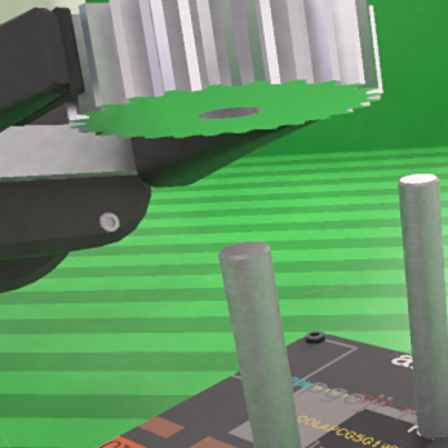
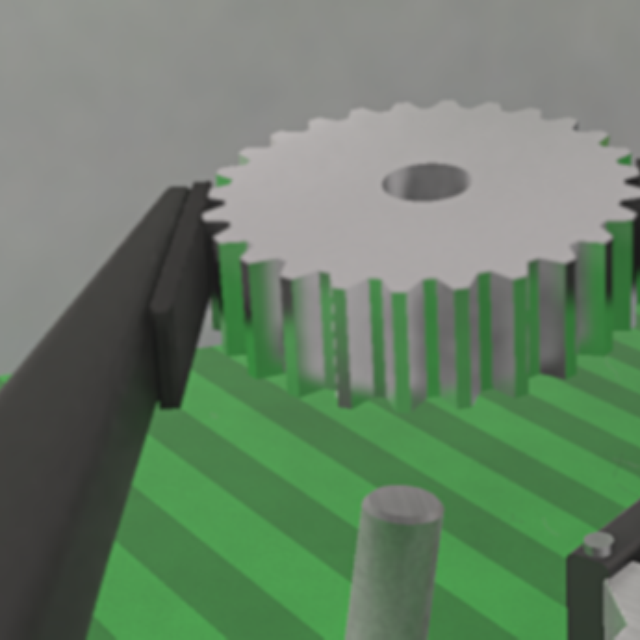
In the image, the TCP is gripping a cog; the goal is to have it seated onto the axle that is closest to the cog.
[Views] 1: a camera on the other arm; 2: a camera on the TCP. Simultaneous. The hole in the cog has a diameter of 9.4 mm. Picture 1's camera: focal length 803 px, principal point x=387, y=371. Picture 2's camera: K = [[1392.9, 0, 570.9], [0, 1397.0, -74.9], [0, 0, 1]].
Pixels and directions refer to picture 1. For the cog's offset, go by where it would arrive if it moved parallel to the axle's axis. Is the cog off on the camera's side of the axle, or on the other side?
the camera's side
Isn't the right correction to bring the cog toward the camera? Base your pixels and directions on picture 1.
No
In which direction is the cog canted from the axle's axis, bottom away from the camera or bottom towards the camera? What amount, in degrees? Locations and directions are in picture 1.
16° towards
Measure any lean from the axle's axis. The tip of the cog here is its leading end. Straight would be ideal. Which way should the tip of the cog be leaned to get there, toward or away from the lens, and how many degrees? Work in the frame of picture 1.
Away from the lens, 16°
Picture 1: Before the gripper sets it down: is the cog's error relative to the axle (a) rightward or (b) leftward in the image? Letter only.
a
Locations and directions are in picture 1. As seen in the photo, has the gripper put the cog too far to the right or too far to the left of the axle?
It has put it too far to the right.
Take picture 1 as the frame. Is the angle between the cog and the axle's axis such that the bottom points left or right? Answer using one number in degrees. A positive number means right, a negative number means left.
-1
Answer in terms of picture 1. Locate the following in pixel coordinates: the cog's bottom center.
x=230, y=113
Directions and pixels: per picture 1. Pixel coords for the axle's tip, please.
x=243, y=248
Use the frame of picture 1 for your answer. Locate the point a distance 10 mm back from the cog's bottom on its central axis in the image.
x=220, y=41
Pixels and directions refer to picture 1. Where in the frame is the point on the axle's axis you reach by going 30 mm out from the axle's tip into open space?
x=209, y=49
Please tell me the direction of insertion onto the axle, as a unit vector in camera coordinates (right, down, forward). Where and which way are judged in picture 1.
[0.09, 0.89, 0.44]
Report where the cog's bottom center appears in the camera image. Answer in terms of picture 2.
x=430, y=287
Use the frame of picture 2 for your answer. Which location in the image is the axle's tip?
x=404, y=500
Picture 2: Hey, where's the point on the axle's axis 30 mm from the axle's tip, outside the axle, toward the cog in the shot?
x=441, y=211
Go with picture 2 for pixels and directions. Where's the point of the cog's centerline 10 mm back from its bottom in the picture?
x=427, y=199
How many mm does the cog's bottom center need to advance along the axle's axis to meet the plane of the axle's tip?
21.3 mm
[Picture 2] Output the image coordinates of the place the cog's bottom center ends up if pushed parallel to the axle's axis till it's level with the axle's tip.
x=405, y=487
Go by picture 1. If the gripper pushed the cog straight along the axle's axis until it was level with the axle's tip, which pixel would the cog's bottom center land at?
x=254, y=251
